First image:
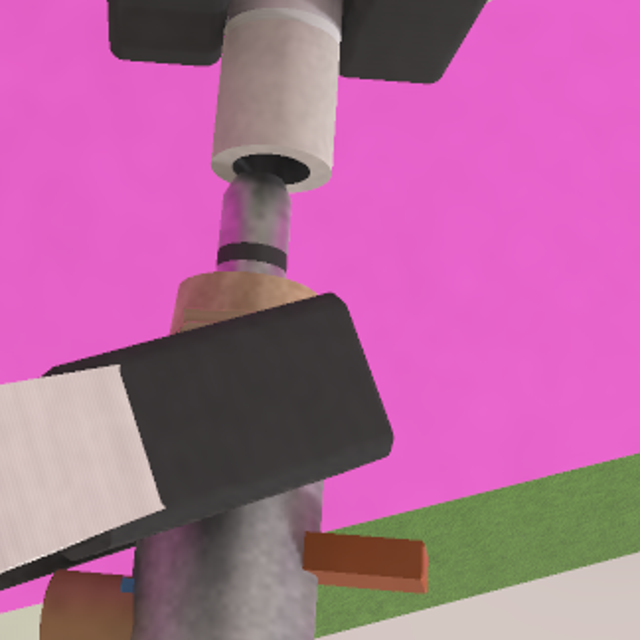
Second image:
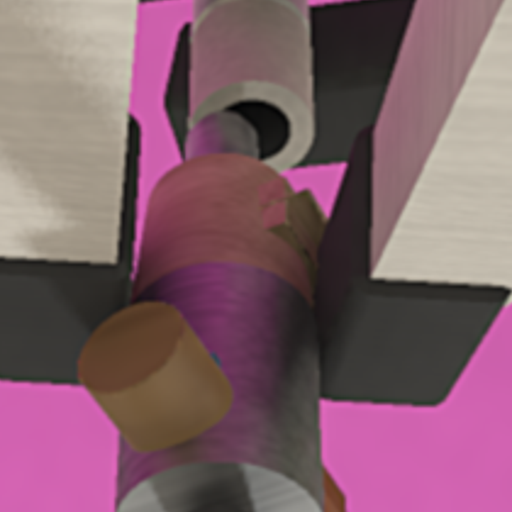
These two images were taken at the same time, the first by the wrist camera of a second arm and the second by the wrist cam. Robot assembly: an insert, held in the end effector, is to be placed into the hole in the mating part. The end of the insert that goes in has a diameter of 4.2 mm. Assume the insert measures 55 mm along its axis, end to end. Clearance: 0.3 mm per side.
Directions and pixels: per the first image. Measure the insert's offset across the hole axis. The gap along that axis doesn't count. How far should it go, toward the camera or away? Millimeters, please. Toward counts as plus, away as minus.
+2 mm

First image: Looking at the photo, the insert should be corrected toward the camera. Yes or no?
Yes

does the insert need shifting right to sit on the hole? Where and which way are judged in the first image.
yes

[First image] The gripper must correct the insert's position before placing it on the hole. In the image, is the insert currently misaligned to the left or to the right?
To the left

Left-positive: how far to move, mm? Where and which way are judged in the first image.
-1 mm
